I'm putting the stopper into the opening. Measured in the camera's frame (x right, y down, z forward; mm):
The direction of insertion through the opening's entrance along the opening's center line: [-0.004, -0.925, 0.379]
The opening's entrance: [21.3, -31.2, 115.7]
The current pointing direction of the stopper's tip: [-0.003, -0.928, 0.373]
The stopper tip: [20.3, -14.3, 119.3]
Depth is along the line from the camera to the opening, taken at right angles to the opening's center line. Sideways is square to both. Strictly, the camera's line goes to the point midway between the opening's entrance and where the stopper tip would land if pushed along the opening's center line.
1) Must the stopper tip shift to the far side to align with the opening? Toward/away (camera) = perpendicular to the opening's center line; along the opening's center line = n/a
No
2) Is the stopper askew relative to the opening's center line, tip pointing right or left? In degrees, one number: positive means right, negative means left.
0
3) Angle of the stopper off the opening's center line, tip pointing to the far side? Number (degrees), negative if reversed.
0
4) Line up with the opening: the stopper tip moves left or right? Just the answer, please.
Right
